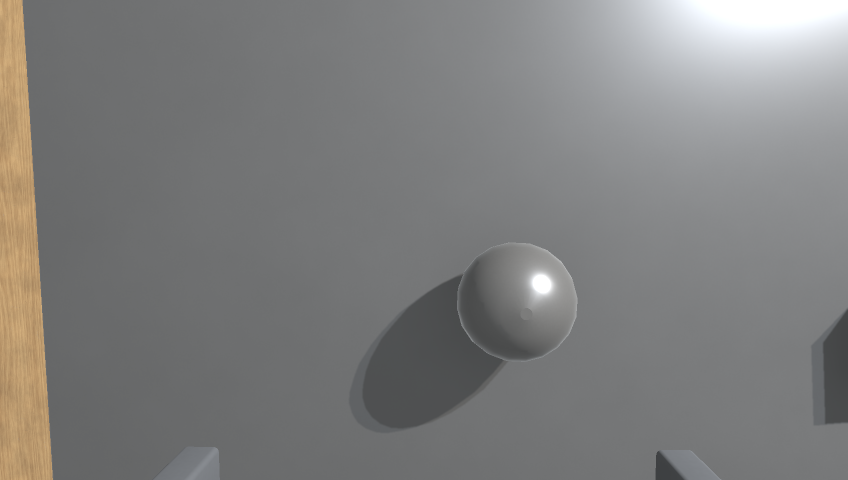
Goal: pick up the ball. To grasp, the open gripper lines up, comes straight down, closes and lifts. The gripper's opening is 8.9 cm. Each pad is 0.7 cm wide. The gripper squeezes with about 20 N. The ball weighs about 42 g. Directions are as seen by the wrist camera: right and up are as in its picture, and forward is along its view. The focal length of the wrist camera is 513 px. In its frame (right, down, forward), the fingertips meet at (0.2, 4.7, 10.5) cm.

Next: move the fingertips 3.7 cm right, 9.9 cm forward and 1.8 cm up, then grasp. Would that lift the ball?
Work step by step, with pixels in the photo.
Open fingertips: (411, 313) and (635, 313)
Their height above the table: 4.5 cm
Way in: clear.
The fingers overlap it by 0.7 cm from their tips.
They meet a corner or a slope.
That's too steep for friction to hold.
Answer: No

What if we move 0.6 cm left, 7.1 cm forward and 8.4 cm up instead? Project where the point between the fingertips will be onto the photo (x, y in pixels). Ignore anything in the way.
(414, 133)

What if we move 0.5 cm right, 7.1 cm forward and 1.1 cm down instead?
(444, 408)

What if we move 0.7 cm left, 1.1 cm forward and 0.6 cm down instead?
(403, 474)

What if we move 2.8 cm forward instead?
(433, 422)

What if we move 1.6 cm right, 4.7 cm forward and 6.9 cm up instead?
(485, 168)
